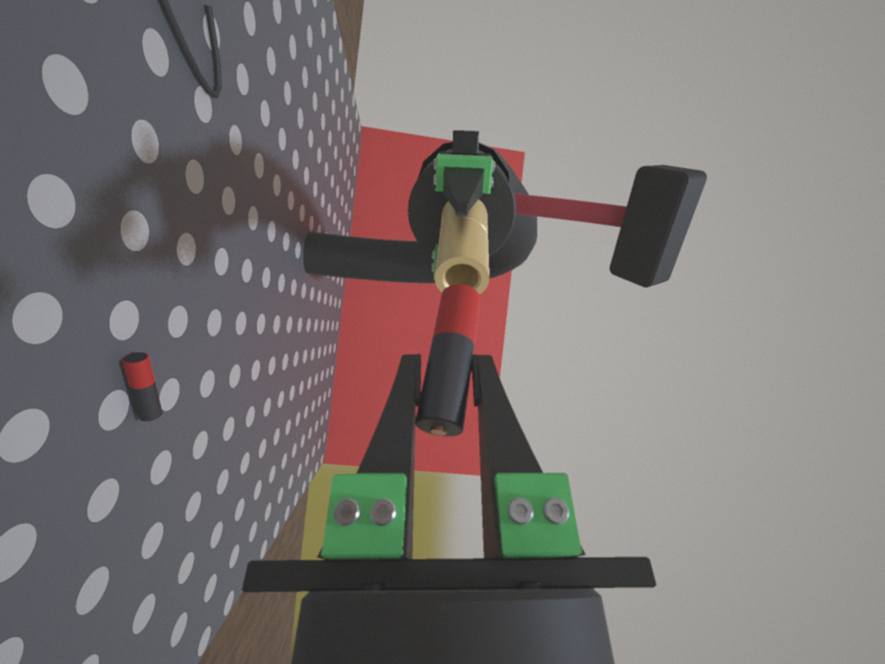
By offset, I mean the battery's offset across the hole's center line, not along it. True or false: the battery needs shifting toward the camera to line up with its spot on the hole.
False
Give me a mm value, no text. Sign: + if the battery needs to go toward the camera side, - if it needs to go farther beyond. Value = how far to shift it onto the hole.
-15
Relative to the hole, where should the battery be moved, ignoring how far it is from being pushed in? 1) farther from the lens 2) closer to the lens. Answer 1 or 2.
1
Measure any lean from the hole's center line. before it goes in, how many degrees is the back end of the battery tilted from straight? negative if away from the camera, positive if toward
-8°
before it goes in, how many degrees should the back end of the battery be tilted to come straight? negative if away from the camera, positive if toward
+8°
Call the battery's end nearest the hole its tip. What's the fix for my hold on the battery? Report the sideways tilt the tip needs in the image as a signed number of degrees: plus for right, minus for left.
-5°
